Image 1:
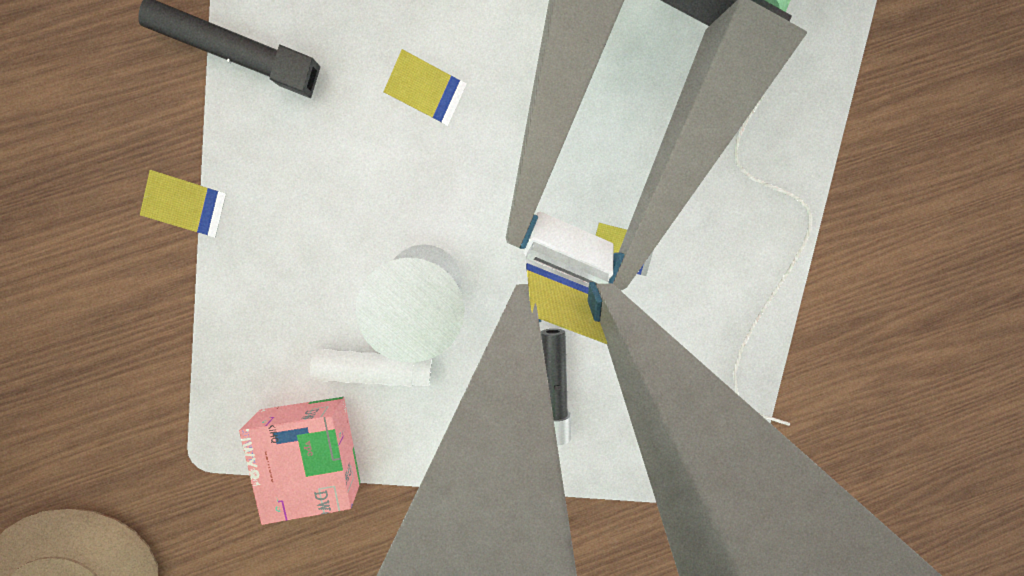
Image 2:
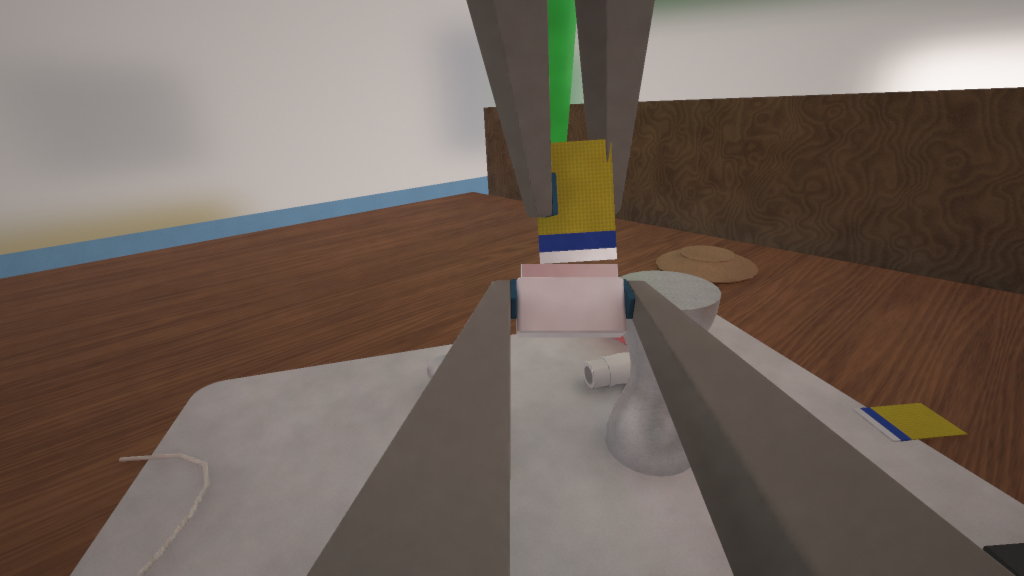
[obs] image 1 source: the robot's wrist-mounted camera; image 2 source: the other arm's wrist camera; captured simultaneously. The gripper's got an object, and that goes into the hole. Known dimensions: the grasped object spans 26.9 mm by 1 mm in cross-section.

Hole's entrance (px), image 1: (566,272)
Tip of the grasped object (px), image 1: (557,272)
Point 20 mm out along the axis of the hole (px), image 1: (561,309)
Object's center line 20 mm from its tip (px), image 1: (563,297)
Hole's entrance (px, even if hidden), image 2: (568,267)
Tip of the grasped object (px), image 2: (578,261)
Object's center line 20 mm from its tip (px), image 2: (575,204)
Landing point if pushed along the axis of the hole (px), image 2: (578,267)
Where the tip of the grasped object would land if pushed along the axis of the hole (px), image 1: (558,268)
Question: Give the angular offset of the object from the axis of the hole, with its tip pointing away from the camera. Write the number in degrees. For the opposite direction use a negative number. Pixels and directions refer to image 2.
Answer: 20
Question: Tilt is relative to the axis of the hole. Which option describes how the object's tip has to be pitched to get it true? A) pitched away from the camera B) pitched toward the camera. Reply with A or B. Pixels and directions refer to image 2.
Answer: B
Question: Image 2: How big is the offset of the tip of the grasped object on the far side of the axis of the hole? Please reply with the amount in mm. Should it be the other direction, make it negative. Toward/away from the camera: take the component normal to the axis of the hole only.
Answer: 0.5
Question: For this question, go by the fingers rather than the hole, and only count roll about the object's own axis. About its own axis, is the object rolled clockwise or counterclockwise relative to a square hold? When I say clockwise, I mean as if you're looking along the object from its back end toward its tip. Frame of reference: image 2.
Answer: Clockwise
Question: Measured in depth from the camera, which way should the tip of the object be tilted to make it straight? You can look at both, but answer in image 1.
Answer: Toward the camera
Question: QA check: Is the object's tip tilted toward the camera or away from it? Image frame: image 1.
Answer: The tip is tilted 17° away from the camera.
